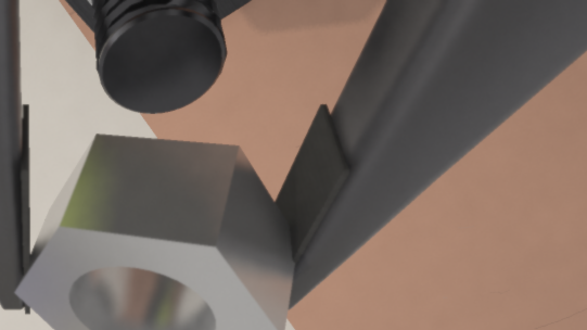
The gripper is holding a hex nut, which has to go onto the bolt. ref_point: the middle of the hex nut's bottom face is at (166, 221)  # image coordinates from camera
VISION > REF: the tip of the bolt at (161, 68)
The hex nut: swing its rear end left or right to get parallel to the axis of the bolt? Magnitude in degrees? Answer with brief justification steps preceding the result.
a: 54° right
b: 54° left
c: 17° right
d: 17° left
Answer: Leading end at (166, 221)
10 mm back along its center line: (151, 274)
If it were straight, that would be at (174, 277)
The difference has a component of 21.6 px left
At about 7.22 px/mm, that's 21.6 / 7.22 = 3.0 mm
Its rear end leans asin(3.0 / 10) = 17° that way, so its leading end points right
=> c
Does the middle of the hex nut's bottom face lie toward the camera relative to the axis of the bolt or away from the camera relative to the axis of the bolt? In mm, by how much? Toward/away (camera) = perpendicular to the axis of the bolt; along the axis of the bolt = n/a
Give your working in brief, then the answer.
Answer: Leading end at (166, 221), bolt at (161, 68)
Gap along the axis ≈ 22.1 mm
Pushed straight on, it lands at (153, 116)
Its miss has a component of 45.8 px away from the camera
Scale that way ≈ 4.87 px/mm
Offset = 45.8 / 4.87 = 9.4 mm
=> 9.4 mm away
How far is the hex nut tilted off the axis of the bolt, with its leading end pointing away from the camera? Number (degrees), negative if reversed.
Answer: +6
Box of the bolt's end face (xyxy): [102, 15, 221, 113]
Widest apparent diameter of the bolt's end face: 123 px
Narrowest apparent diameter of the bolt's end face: 94 px
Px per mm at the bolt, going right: 6.7
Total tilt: 18°
